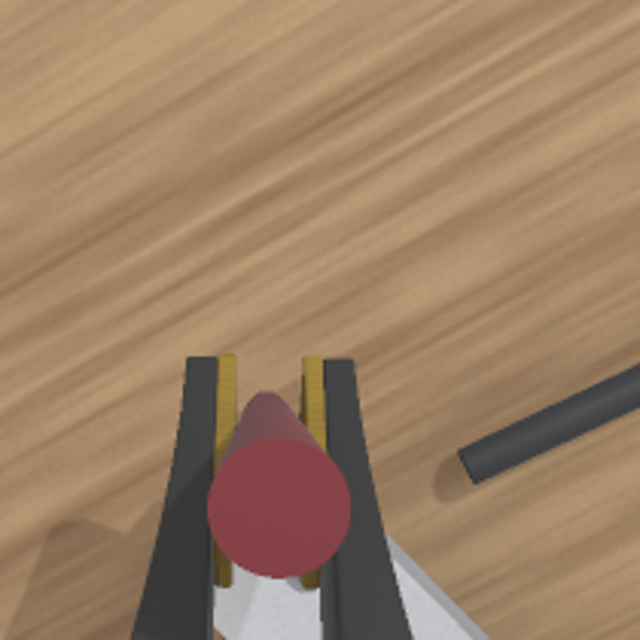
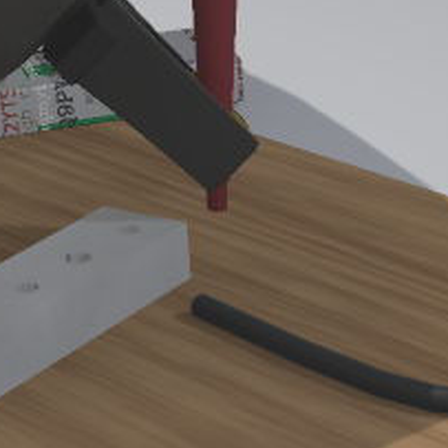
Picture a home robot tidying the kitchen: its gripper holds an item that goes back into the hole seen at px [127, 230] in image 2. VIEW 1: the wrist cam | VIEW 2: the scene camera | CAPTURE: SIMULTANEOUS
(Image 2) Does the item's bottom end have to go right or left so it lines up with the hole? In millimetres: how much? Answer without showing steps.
21.5 mm left
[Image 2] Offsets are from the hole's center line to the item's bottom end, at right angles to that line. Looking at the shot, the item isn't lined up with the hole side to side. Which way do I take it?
Left
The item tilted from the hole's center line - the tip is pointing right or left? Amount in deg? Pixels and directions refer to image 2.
3 deg left
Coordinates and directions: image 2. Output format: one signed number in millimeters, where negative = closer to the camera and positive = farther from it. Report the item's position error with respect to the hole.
8.8
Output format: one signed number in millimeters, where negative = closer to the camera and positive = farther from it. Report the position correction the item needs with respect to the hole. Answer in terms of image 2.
-8.8
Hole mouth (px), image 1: [305, 573]
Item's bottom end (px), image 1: [266, 409]
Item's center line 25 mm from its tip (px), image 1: [270, 440]
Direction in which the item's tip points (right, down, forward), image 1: [0.03, -0.12, 0.99]
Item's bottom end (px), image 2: [217, 208]
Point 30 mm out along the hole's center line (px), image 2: [117, 108]
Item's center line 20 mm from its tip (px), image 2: [216, 128]
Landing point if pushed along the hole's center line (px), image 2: [217, 209]
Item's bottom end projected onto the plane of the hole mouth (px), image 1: [266, 409]
